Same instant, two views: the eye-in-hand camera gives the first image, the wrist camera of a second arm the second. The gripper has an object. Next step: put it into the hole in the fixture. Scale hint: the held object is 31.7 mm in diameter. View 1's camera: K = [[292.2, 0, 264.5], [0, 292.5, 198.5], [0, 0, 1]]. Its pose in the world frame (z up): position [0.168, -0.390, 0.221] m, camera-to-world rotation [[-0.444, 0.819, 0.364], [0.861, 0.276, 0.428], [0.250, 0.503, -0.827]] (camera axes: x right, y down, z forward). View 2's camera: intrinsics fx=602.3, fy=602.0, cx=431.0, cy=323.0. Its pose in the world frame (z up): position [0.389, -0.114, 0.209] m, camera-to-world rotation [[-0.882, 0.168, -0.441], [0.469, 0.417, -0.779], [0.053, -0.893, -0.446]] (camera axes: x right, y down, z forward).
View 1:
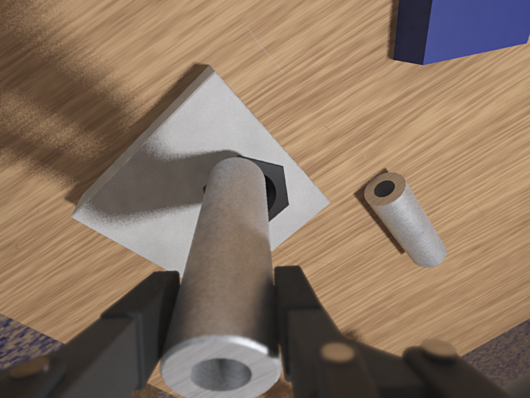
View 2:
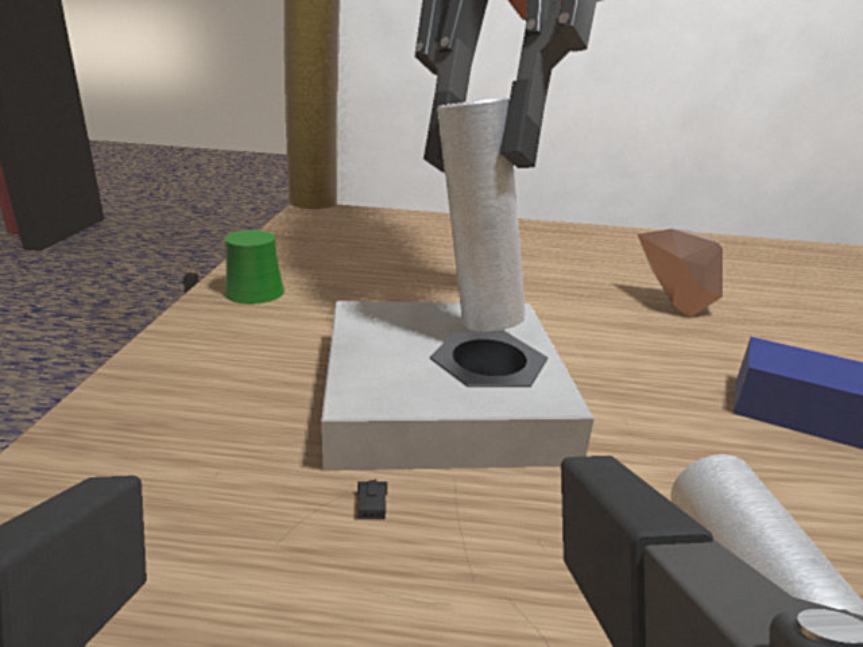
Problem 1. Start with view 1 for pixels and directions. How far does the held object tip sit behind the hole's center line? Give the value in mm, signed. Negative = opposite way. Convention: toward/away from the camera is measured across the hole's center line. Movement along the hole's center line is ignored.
-18.6
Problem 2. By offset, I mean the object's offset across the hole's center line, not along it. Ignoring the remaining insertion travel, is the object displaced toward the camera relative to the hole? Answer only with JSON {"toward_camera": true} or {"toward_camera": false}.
{"toward_camera": true}
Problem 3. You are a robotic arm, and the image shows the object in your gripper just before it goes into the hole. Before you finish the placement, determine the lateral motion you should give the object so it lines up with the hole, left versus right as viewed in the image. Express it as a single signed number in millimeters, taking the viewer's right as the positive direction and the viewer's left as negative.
+3.4 mm
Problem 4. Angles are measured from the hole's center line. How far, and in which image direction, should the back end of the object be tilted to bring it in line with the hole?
12° to the right
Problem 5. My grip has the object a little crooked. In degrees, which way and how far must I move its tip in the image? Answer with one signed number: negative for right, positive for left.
12°
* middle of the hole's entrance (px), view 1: (248, 197)
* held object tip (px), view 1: (237, 183)
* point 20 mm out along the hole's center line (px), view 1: (255, 215)
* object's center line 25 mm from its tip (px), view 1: (234, 208)
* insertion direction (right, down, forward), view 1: [-0.25, -0.50, 0.83]
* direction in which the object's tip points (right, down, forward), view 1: [-0.04, -0.53, 0.85]
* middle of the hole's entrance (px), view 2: (489, 356)
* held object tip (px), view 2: (493, 319)
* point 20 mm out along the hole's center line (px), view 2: (493, 319)
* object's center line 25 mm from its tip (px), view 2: (489, 271)
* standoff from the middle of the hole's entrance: 10.9 mm
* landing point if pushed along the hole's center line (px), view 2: (491, 338)
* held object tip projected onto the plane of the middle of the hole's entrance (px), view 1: (233, 175)
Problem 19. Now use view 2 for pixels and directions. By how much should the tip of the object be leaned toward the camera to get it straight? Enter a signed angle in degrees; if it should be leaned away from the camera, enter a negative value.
-5°
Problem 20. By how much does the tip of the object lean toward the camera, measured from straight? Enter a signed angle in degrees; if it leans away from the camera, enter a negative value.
5°
